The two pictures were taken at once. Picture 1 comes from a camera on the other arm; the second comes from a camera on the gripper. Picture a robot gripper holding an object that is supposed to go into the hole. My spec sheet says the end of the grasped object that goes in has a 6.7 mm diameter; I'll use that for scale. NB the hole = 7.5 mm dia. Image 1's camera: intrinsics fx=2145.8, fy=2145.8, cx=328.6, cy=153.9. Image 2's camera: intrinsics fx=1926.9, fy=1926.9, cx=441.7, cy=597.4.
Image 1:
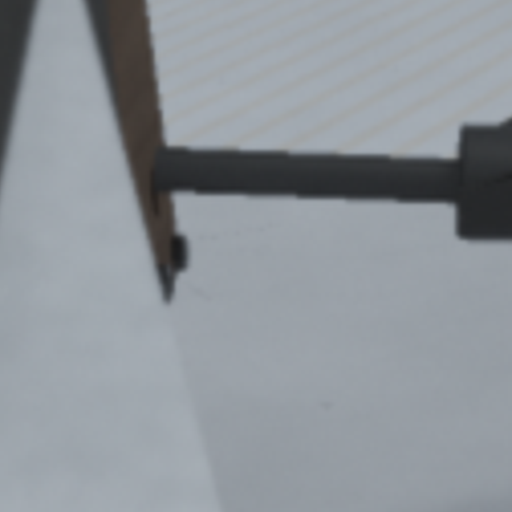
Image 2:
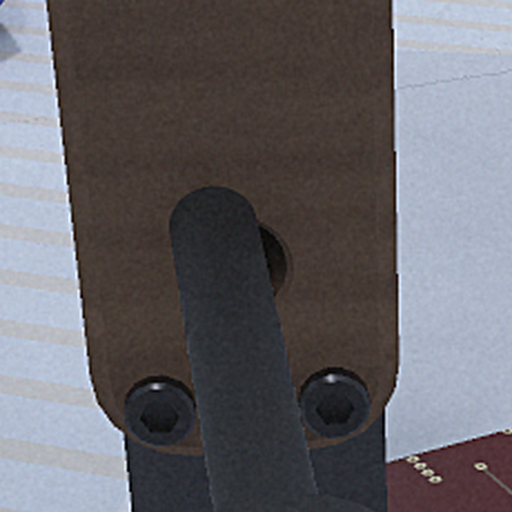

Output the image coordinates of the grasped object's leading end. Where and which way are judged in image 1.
[155, 169]

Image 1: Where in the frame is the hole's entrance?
[156, 192]

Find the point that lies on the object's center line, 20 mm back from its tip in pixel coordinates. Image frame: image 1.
[294, 174]

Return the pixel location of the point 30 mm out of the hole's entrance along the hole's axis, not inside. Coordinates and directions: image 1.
[361, 177]

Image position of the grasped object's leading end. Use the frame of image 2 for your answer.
[213, 225]

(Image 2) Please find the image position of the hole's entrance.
[238, 269]

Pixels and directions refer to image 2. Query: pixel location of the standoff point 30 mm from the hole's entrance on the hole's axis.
[241, 457]

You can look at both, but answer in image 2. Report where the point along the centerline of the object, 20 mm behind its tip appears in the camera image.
[241, 374]

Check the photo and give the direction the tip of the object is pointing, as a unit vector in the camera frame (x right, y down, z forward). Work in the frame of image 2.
[-0.18, -0.65, 0.73]

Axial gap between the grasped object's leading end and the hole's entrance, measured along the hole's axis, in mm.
0.7 mm

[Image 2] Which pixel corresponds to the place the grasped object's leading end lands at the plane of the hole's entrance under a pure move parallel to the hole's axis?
[213, 221]

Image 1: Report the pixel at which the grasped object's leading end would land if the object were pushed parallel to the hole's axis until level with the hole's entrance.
[151, 169]

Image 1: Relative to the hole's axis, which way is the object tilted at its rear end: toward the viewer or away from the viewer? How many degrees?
7° away

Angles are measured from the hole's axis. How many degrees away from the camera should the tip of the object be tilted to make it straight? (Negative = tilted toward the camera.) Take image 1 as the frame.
7°

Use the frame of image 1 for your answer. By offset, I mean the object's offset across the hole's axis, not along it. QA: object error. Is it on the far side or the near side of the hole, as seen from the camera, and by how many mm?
Near side, 2.7 mm

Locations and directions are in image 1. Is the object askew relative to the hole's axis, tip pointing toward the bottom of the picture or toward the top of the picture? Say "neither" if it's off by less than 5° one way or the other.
Up

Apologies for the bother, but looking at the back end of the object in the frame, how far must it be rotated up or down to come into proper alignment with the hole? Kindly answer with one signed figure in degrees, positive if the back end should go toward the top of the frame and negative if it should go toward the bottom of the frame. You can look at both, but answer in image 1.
+6°
